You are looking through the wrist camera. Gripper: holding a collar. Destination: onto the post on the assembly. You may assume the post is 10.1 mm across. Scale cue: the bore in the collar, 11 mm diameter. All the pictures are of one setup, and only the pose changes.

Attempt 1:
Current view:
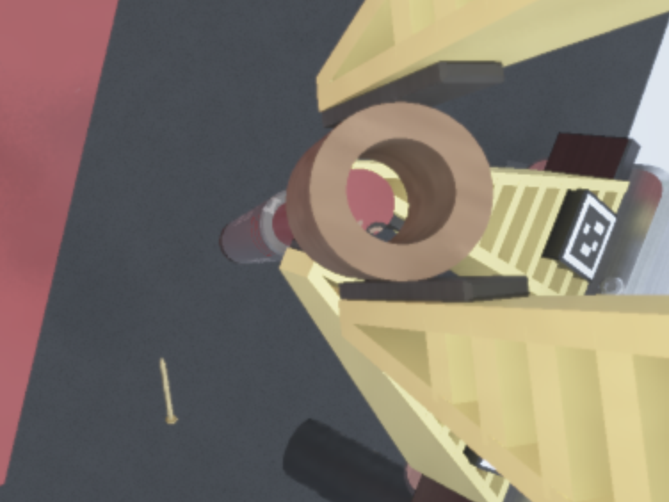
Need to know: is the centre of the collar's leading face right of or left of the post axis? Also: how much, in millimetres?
left, 4.8 mm

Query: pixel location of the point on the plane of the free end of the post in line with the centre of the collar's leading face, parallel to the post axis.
(326, 215)

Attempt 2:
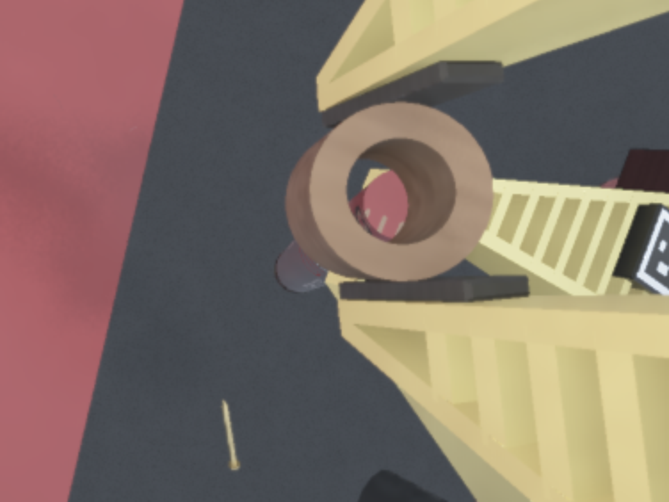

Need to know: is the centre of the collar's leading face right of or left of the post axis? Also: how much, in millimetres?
left, 8.4 mm

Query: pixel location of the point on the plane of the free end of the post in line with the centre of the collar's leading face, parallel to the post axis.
(340, 221)

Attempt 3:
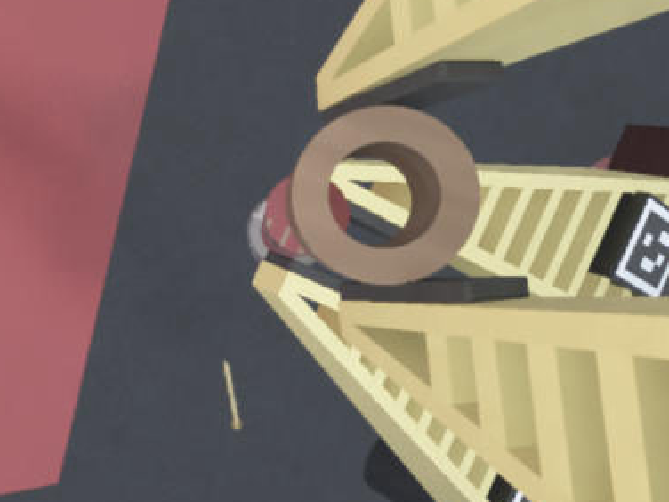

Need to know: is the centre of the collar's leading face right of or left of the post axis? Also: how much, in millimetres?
right, 6.6 mm

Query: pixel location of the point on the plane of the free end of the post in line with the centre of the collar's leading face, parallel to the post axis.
(362, 201)

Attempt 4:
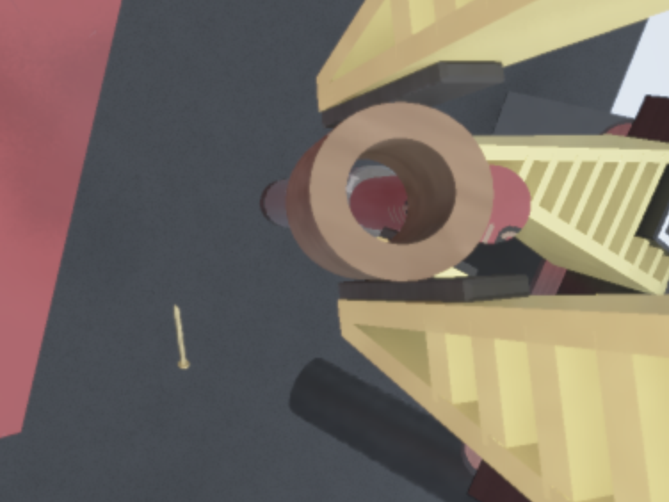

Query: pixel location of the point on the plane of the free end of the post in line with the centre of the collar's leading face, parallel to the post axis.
(346, 203)

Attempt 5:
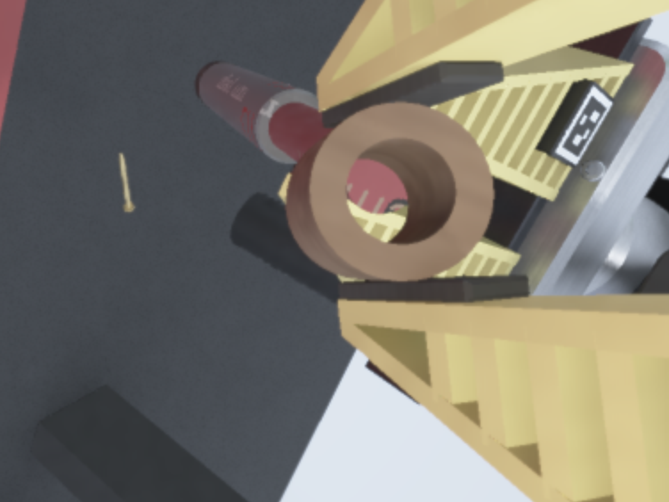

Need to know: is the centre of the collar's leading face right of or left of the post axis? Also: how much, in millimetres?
left, 6.8 mm

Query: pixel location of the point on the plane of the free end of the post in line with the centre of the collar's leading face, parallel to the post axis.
(333, 183)

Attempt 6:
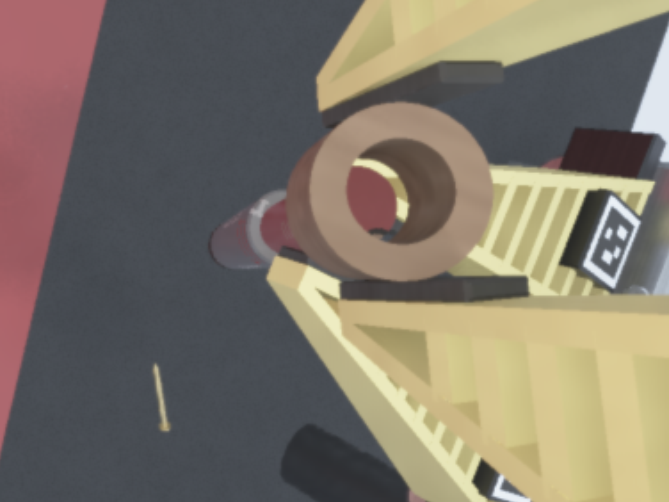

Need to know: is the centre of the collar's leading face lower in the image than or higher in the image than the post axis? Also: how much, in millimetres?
0.0 mm

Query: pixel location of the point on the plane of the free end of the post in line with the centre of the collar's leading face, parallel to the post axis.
(356, 205)

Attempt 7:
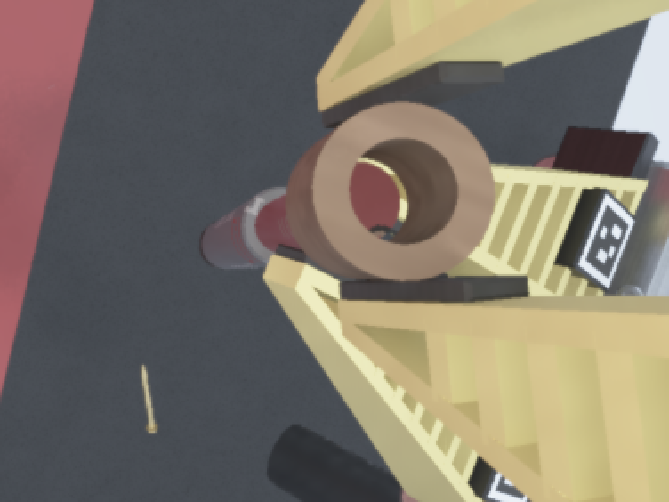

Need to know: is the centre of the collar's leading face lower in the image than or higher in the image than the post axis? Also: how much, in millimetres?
lower, 0.3 mm

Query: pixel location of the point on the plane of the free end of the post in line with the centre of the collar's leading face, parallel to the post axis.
(361, 203)

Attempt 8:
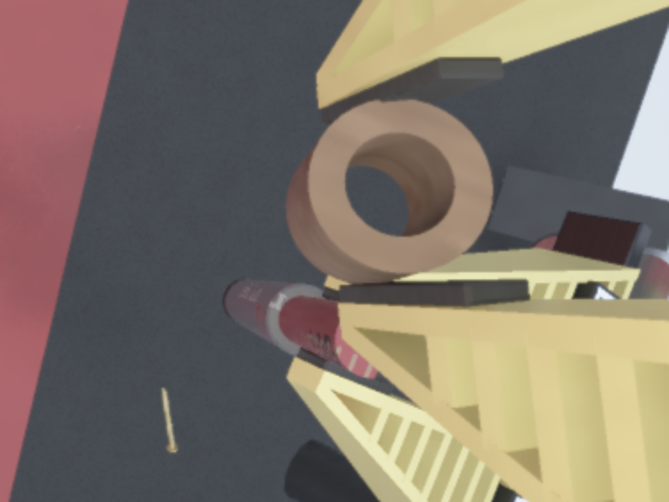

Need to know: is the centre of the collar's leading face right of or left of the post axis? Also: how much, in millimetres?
left, 5.6 mm

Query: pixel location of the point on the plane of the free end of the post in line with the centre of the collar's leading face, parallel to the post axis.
(328, 219)
